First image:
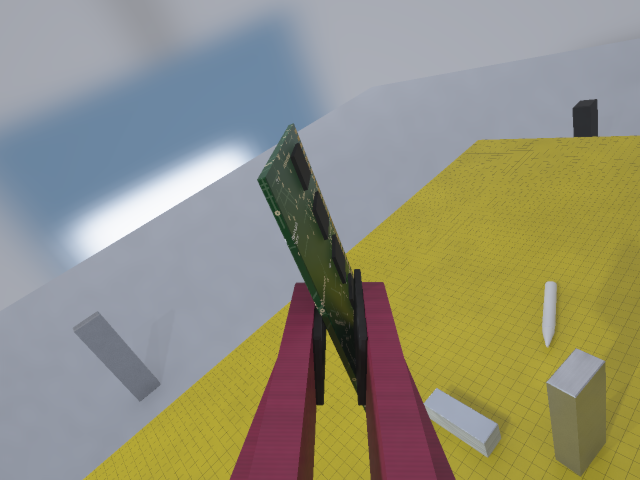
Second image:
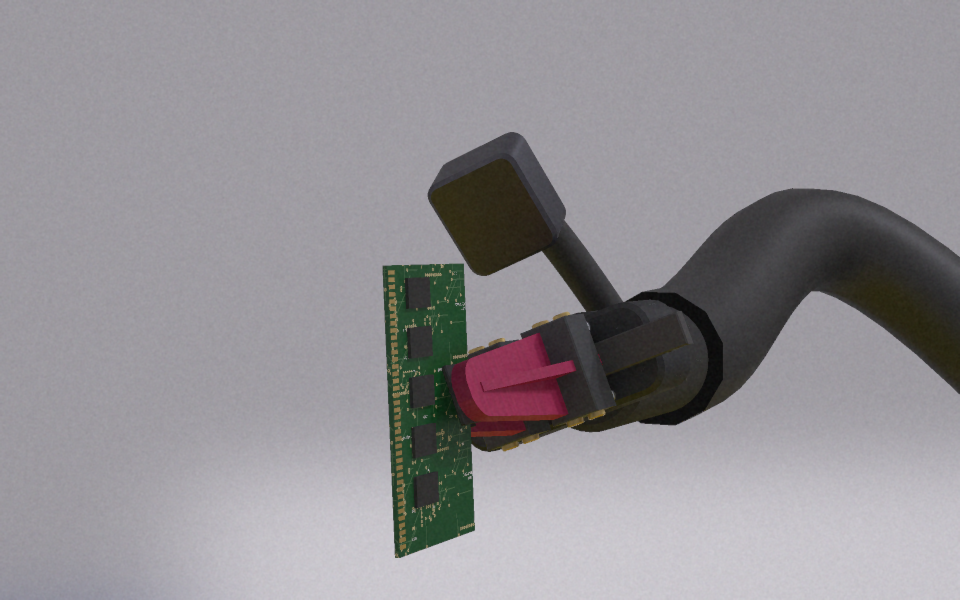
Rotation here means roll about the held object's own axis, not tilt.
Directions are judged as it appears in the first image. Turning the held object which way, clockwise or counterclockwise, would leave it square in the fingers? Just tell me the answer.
Clockwise
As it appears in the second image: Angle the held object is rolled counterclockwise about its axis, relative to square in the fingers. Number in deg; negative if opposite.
-19
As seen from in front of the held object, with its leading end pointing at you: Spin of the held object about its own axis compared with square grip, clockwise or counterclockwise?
Clockwise
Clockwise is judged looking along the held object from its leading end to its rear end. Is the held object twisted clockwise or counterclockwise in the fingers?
Clockwise
